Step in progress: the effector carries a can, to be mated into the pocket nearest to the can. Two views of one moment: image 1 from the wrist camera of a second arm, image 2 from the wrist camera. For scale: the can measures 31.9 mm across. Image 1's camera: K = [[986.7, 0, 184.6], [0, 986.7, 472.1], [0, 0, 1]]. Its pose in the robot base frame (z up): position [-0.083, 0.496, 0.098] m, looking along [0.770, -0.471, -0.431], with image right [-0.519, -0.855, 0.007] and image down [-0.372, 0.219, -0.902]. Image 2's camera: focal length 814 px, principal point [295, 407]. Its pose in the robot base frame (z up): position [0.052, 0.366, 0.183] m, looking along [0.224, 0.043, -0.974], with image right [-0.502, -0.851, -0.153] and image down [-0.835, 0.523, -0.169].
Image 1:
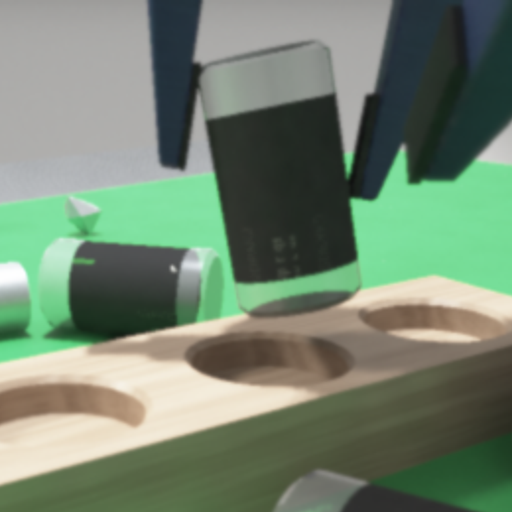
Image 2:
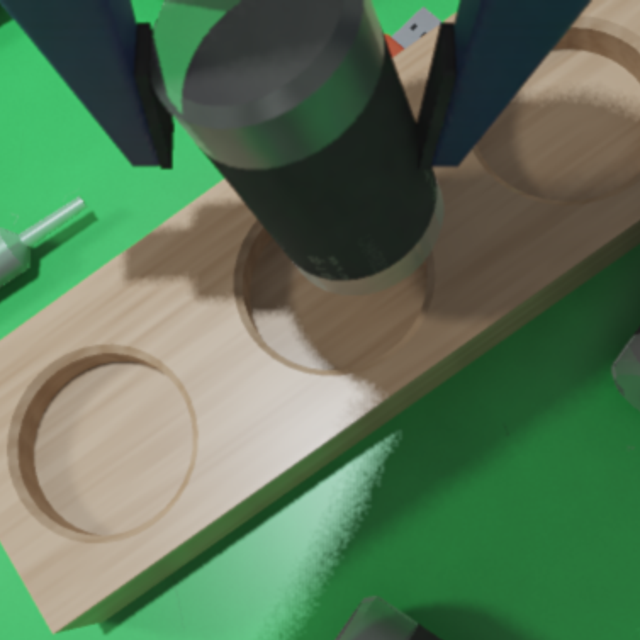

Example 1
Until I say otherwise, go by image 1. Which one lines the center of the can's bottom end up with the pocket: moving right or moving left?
left
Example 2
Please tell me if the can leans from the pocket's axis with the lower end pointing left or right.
right
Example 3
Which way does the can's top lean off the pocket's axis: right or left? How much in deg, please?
left, 12°
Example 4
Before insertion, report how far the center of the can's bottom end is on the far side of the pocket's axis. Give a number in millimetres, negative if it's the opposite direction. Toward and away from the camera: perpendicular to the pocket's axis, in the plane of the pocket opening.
7.1
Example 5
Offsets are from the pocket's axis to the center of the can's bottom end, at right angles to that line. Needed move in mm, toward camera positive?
7.1 mm
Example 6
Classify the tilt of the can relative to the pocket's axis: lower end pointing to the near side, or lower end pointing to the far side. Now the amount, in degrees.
near side, 5°
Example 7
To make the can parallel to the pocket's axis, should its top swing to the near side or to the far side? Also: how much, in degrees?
near side, 5°
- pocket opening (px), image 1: [269, 357]
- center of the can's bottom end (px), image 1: [300, 303]
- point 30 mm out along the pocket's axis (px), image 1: [274, 239]
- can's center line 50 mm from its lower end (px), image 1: [268, 98]
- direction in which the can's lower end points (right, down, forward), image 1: [0.19, 0.93, 0.33]
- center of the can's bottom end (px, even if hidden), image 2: [366, 225]
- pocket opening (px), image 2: [332, 276]
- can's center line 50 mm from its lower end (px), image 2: [273, 64]
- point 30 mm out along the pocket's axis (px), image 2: [314, 222]
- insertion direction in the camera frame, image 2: [0.15, 0.17, 0.97]
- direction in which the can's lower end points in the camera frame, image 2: [0.35, 0.27, 0.90]
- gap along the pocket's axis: 12.2 mm
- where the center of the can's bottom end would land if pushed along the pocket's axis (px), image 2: [369, 247]
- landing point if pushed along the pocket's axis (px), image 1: [298, 349]
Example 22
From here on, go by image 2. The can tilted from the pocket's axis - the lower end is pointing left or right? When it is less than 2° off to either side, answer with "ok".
right
